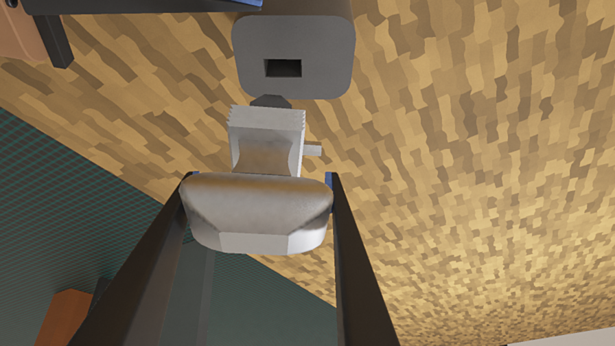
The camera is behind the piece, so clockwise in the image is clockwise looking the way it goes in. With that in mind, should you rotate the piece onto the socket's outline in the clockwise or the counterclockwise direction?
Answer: Rotate it in the counterclockwise direction.

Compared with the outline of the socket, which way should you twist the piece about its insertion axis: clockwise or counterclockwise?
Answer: Twist it counterclockwise.

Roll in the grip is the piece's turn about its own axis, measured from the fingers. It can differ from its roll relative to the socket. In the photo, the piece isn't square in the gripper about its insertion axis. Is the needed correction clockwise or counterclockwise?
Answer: Counterclockwise

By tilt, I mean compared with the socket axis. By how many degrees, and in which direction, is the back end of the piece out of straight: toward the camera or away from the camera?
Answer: 3°, toward the camera

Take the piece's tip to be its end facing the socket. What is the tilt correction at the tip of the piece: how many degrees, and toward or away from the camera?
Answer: 3° toward the camera

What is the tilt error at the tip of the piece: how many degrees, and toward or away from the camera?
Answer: 3° away from the camera

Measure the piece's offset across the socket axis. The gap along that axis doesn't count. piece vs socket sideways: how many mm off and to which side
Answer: 3.2 mm, left

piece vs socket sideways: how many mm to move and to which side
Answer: 3.2 mm, right

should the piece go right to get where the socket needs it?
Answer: yes
